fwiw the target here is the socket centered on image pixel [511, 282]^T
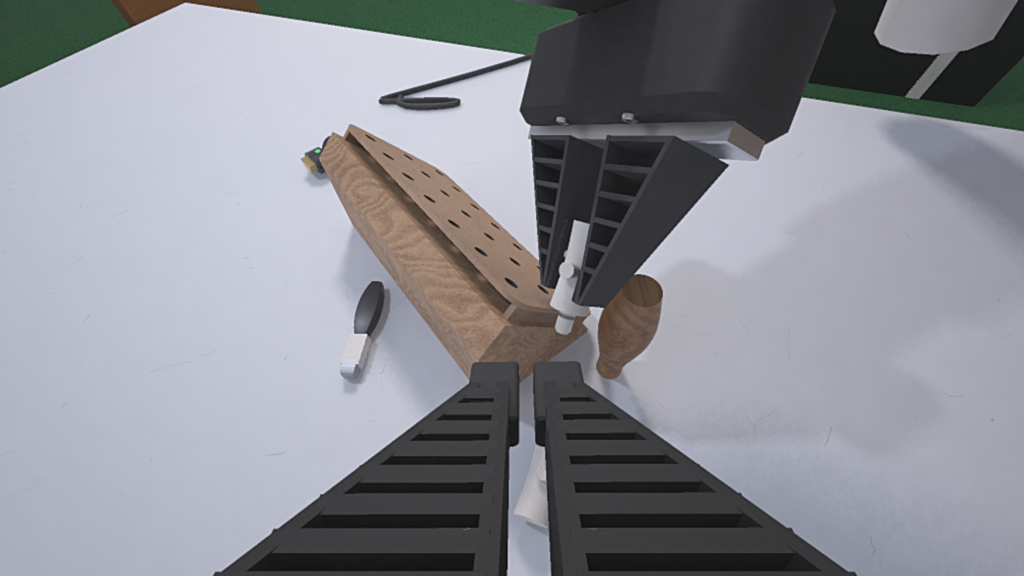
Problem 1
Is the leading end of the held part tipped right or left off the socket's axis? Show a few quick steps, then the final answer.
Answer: Leading end at (561, 332)
10 mm back along its center line: (568, 309)
If it were straight, that would be at (577, 313)
The difference has a component of 9.3 px left
At about 2.49 px/mm, that's 9.3 / 2.49 = 3.7 mm
Its back end leans asin(3.7 / 10) = 22° that way, so its leading end points right
Final answer: right

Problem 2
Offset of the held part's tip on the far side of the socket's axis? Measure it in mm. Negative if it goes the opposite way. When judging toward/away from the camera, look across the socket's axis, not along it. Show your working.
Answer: Leading end at (561, 332), socket at (511, 282)
Gap along the axis ≈ 1.0 mm
Pushed straight in, it lands at (560, 333)
Its miss has a component of 9.4 px closer to the camera
Scale that way ≈ 0.65 px/mm
Offset = 9.4 / 0.65 = 14.5 mm
Final answer: -14.5
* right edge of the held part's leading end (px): (567, 334)
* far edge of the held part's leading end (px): (562, 330)
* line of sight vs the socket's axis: 74°
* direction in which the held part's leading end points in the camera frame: [-0.25, 0.94, 0.21]
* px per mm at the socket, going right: 2.2
